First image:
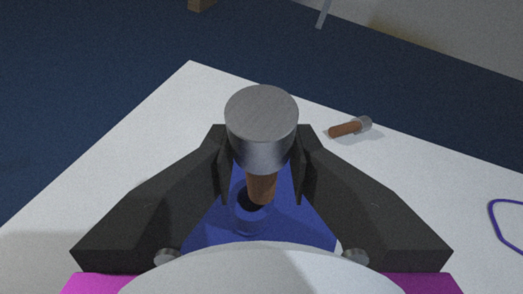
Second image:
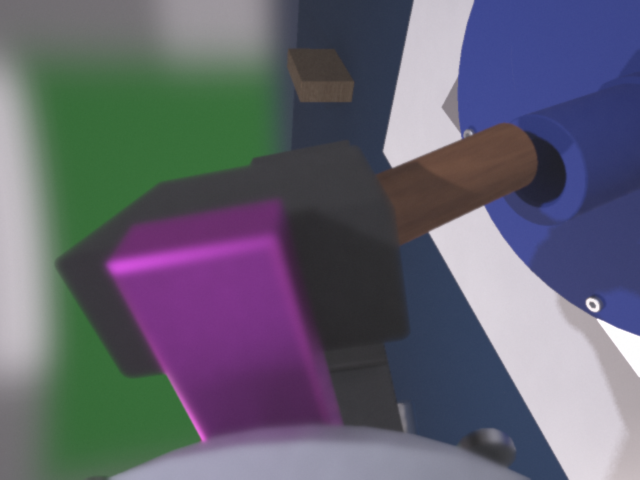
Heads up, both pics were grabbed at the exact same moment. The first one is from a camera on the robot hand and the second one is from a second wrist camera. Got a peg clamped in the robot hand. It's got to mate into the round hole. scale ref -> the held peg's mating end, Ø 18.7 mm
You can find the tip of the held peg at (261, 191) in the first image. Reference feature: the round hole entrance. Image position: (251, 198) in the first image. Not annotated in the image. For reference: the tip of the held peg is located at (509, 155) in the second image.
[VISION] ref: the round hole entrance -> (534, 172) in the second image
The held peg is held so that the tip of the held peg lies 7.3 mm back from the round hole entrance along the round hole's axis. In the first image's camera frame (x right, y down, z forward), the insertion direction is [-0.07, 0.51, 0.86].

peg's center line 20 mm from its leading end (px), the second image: (451, 181)
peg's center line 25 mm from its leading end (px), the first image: (261, 176)
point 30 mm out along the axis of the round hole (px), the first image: (253, 182)
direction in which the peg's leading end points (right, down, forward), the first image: [0.00, 0.51, 0.86]
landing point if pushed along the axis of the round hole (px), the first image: (260, 195)
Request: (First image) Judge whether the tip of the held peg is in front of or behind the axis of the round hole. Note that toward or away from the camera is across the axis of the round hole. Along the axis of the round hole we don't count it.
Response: behind
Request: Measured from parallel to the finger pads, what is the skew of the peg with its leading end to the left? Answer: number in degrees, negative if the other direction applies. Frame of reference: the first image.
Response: 0.0
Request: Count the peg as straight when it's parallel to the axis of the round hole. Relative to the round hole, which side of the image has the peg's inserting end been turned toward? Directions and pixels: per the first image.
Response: Right
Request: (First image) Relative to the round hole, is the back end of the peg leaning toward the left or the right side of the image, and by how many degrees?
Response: Toward the left side, 4.3 degrees
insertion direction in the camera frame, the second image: [0.89, -0.33, 0.33]
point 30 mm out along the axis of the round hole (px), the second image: (450, 204)
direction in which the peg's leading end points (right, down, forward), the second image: [0.88, -0.39, 0.29]
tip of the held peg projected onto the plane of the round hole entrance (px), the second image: (529, 148)
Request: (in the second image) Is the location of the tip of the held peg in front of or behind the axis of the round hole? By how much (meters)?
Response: 0.001 m in front
